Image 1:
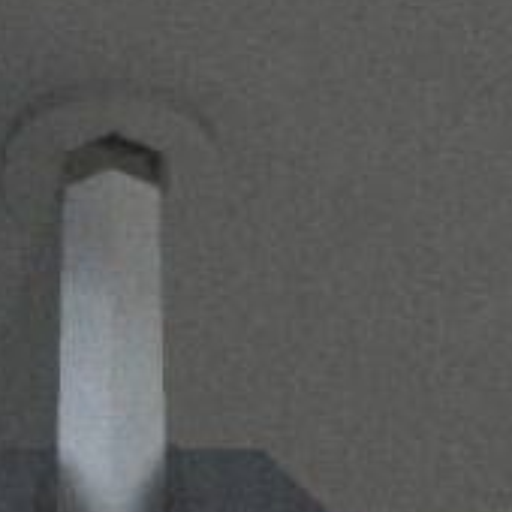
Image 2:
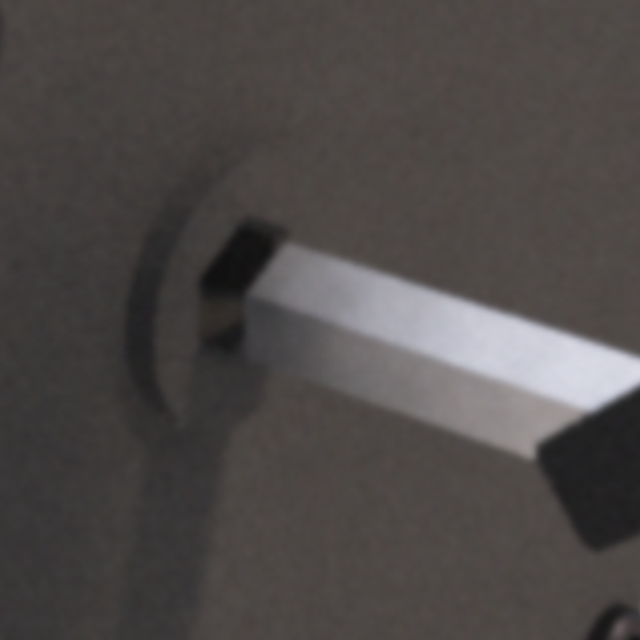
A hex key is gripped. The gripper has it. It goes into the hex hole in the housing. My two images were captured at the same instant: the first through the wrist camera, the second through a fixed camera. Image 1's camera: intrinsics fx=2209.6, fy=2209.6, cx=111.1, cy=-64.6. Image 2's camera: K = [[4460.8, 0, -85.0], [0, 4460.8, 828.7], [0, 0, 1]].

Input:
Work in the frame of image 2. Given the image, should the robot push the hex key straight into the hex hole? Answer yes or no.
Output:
Yes. It's lined up and straight, so guide it straight in.
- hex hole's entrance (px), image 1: (112, 178)
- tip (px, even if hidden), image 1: (111, 201)
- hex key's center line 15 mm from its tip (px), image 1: (111, 359)
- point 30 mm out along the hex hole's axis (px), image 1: (112, 511)
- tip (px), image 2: (276, 304)
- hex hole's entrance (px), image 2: (244, 292)
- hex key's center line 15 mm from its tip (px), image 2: (490, 376)
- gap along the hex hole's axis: 2.4 mm
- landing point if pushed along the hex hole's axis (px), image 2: (243, 292)
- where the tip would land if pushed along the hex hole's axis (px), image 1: (111, 177)
